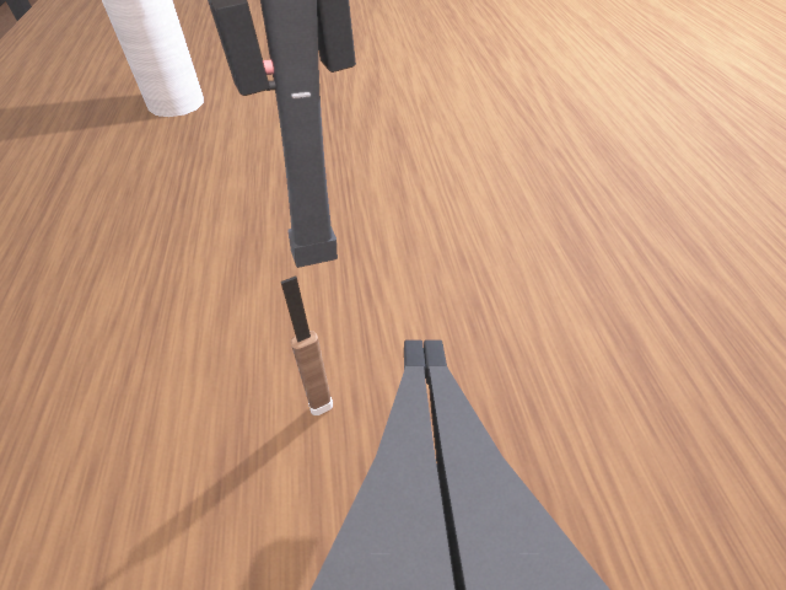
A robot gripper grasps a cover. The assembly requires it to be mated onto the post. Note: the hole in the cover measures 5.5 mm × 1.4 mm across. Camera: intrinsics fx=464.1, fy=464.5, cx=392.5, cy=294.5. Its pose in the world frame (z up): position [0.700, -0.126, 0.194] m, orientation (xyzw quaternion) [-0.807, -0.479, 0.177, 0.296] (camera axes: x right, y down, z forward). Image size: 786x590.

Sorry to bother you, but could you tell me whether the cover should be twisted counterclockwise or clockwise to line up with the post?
Counterclockwise
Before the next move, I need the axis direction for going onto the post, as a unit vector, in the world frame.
[0.00, 0.00, -1.00]
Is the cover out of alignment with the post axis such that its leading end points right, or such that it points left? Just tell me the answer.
left
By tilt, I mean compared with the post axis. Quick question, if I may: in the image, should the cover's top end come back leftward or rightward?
It should come back 3° leftward.
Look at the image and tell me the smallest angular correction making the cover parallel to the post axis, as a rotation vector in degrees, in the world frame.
[4, 0, 0]
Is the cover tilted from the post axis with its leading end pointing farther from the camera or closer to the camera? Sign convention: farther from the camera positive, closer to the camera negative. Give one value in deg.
-1
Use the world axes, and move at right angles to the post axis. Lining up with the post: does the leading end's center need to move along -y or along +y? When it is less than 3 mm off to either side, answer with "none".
-y
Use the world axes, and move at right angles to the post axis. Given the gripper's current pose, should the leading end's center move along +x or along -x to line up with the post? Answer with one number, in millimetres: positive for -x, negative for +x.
-4.7
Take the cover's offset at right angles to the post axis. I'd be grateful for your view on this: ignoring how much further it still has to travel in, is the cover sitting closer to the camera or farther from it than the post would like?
farther
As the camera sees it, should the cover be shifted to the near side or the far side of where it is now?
the near side
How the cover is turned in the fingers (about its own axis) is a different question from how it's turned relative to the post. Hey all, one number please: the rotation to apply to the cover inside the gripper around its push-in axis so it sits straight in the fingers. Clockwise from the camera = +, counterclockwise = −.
-5°
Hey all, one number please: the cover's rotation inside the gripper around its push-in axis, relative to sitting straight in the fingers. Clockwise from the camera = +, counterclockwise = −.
5°
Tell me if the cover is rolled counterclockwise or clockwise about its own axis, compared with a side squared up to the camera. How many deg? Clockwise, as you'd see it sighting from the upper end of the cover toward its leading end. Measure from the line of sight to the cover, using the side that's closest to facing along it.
10 degrees counterclockwise
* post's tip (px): x=288, y=279
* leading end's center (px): x=314, y=254
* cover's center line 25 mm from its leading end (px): x=307, y=189
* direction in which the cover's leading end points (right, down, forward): [-0.05, 0.67, 0.74]
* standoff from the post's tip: 1.8 mm
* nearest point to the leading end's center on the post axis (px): x=287, y=275
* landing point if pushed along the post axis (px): x=314, y=258
